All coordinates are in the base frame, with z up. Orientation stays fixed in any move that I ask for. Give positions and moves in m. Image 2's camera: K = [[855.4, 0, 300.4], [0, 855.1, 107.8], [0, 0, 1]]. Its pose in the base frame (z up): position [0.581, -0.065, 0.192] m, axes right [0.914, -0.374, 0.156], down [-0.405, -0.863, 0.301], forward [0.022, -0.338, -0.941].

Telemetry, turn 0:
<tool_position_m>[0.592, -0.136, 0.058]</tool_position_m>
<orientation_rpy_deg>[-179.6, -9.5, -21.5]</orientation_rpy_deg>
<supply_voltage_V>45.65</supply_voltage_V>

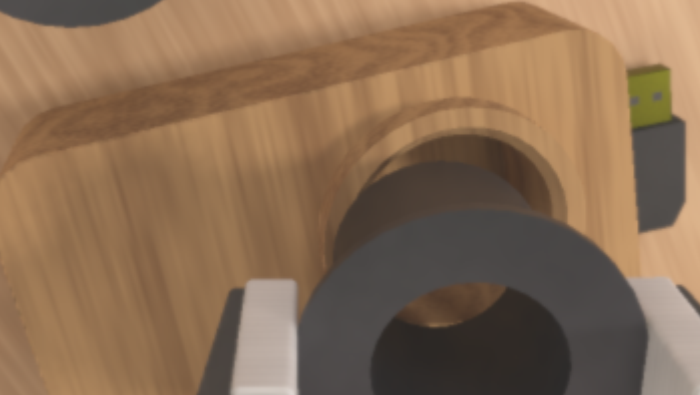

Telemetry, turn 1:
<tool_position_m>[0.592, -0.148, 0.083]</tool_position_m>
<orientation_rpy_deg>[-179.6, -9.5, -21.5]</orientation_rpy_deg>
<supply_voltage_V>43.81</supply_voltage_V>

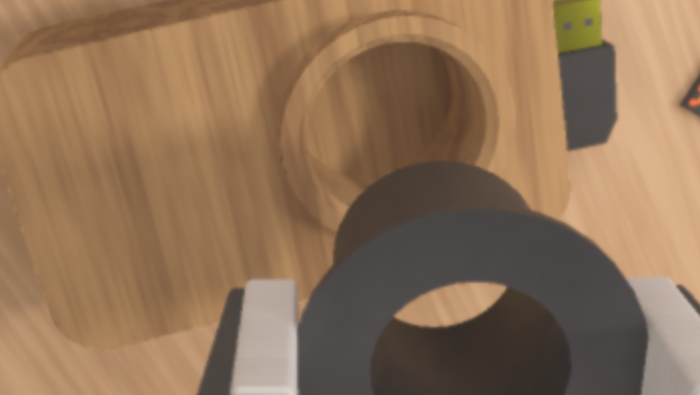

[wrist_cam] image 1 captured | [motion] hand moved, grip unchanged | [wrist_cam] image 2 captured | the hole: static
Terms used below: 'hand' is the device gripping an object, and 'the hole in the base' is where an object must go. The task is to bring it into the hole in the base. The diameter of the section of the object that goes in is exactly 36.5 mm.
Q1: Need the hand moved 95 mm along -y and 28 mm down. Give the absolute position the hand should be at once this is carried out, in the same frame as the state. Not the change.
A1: [0.592, -0.243, 0.055]

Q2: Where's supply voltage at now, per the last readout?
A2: 43.81 V
